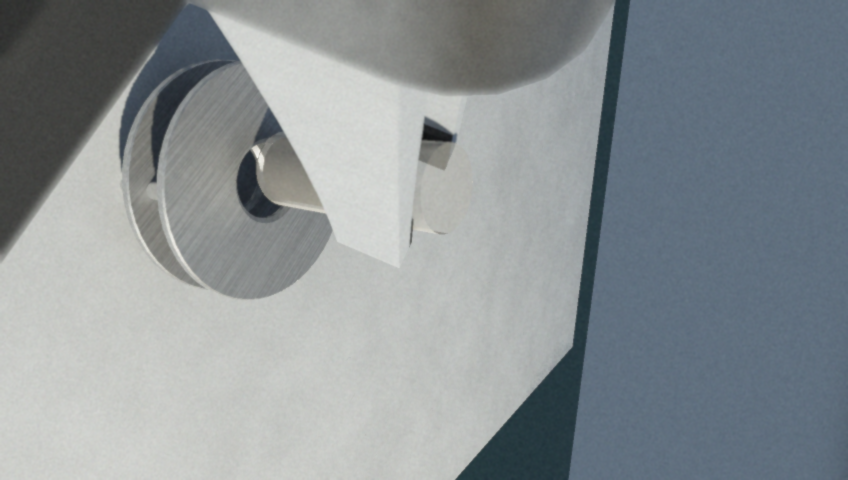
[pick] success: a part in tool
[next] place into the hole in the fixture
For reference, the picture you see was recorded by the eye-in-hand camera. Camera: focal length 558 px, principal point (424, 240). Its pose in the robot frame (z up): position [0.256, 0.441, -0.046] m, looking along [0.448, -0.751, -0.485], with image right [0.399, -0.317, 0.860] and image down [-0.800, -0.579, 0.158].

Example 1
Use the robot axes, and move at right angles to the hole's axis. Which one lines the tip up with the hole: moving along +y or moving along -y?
-y
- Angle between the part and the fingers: 58 deg
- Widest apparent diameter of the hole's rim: 76 px
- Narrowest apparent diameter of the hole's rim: 56 px
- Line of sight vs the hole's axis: 45 deg
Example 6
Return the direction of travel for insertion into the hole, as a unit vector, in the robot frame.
[0.00, 0.00, -1.00]
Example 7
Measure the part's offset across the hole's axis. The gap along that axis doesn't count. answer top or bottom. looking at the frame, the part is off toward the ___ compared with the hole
top
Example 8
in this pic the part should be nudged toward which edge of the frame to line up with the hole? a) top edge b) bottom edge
b
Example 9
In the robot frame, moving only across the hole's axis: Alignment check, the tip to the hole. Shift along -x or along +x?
-x
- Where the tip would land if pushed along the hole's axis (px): (272, 166)
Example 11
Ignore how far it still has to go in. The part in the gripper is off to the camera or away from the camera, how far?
Away from the camera, 1 mm.
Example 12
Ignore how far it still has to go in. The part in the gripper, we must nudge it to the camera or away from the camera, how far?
To the camera, 1 mm.
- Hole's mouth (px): (269, 181)
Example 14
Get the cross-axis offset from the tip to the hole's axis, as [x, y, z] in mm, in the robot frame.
[-4.0, -2.1, 0.0]
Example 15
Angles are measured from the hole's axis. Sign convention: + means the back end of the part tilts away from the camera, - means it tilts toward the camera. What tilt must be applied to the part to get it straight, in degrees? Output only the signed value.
+6
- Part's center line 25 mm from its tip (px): (344, 176)
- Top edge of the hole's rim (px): (273, 143)
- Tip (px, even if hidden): (284, 168)
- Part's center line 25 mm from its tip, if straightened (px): (351, 177)
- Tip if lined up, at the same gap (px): (281, 182)
